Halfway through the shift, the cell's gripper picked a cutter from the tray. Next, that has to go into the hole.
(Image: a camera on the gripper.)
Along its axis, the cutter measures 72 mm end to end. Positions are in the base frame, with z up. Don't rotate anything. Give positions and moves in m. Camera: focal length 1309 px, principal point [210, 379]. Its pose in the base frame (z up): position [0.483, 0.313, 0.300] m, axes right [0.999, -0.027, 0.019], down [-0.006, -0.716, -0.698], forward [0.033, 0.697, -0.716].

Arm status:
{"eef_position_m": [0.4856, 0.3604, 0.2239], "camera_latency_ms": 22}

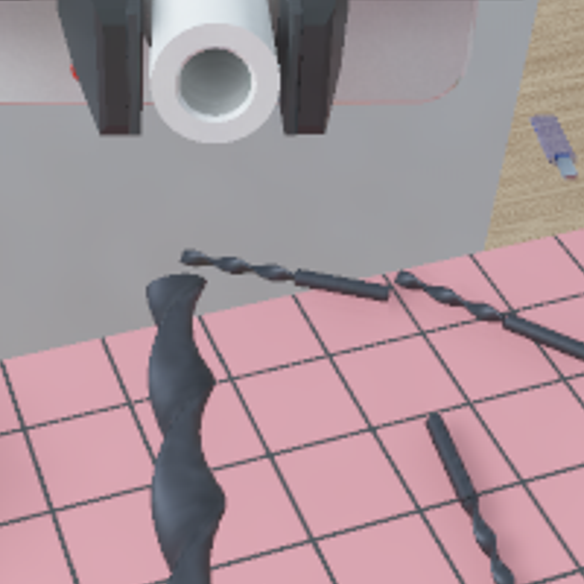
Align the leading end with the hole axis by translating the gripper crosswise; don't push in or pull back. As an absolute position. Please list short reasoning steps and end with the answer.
Now at [0.4856, 0.3604, 0.2239]
Move by [0.0045, 0.0010, 0.0066]
x: 0.4856 + 0.0045 = 0.4901
y: 0.3604 + 0.0010 = 0.3614
z: 0.2239 + 0.0066 = 0.2305
=> [0.4901, 0.3614, 0.2305]
